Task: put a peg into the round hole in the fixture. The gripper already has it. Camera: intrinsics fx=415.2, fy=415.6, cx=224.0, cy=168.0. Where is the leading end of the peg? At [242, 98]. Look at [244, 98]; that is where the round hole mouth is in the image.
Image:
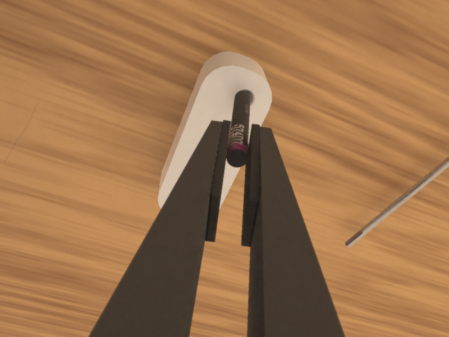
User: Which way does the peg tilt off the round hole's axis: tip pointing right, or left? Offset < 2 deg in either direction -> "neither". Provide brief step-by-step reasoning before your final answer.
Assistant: Tip at [242, 98]
30 mm back along its center line: [238, 139]
If it were straight, that would be at [252, 141]
The difference has a component of 12.9 px left
At about 3.65 px/mm, that's 12.9 / 3.65 = 3.5 mm
Its tail end leans asin(3.5 / 30) = 7° that way, so its tip points right
Answer: Right
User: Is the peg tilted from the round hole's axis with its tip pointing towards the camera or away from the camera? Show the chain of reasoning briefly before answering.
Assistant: If it were straight, the peg would be seen about 24° from end-on
It's seen about 22° from end-on
Its tail end leans 24 - 22 = 2° towards the camera, so its tip points away from the camera
Answer: Away
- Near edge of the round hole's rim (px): [243, 90]
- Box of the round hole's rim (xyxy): [236, 90, 253, 106]
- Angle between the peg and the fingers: 0 deg
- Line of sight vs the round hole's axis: 24 deg
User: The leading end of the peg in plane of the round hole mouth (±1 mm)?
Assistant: Yes
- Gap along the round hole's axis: 0.5 mm
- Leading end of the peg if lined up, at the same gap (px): [245, 99]
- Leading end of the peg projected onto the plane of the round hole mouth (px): [242, 97]
